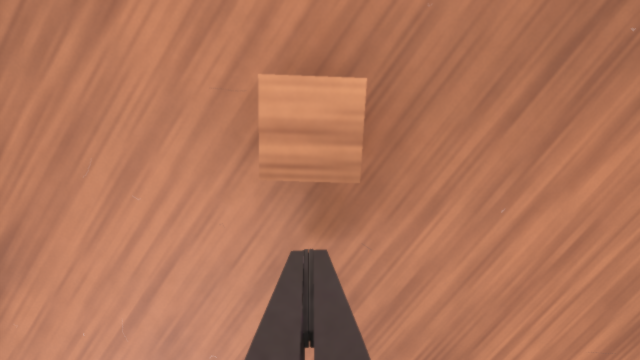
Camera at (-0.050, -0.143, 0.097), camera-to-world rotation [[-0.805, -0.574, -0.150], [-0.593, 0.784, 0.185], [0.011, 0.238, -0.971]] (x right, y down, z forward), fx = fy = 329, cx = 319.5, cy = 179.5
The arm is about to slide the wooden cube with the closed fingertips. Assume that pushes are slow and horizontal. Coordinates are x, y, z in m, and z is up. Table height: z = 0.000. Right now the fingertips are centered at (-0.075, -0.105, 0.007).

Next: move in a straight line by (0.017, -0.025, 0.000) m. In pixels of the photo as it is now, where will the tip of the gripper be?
(311, 157)

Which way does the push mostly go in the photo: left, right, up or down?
up

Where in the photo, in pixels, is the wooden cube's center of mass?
(311, 126)

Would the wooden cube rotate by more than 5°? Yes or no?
No
